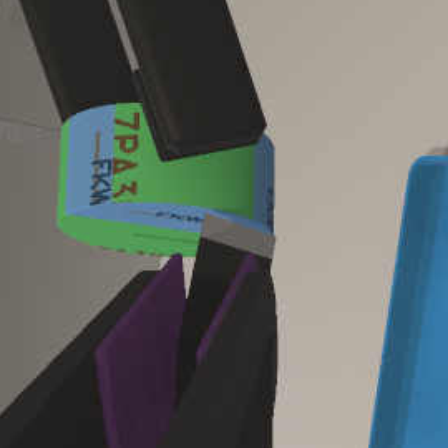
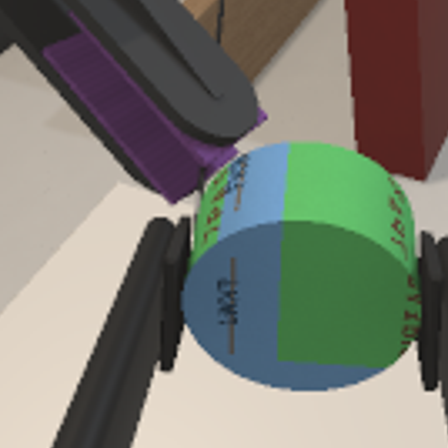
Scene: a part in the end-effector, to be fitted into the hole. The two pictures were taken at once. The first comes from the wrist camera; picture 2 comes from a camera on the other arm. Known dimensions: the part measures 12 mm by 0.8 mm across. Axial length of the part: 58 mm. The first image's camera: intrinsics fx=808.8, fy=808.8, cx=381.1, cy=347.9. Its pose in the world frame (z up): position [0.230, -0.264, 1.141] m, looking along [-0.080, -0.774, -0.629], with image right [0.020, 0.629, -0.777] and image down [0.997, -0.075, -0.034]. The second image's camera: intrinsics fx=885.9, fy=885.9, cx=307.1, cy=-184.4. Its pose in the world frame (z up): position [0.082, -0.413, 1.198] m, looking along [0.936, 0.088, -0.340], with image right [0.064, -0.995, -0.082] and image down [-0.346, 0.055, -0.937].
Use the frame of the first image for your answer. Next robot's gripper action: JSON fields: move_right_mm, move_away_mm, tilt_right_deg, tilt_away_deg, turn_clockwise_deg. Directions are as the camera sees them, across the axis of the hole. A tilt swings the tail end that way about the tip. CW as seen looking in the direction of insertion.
{"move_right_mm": -11.2, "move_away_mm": 20.4, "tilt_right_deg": 9, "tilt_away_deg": 6, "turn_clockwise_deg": 2}
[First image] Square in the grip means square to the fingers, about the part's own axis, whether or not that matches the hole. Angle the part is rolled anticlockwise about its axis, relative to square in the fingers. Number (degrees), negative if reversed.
-30
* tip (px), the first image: [241, 225]
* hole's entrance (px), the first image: [172, 240]
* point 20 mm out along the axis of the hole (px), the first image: [169, 350]
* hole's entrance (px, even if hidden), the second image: [328, 235]
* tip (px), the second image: [196, 233]
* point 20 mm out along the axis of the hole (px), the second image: [330, 149]
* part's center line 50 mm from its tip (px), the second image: [220, 20]
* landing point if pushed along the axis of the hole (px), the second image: [194, 243]
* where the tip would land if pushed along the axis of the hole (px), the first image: [241, 212]
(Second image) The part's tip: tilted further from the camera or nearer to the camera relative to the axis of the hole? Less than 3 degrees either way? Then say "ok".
further
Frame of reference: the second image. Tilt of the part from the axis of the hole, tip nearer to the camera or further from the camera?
further
